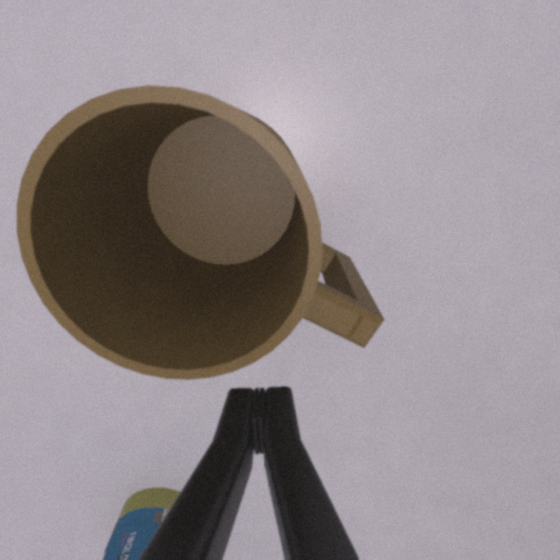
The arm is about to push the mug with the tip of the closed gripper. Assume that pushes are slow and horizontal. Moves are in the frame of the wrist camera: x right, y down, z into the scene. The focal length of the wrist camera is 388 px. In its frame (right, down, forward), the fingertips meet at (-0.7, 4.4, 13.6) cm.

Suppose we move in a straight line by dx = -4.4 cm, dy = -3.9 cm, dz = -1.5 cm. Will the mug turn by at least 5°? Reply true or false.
true

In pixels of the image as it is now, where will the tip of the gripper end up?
(117, 295)
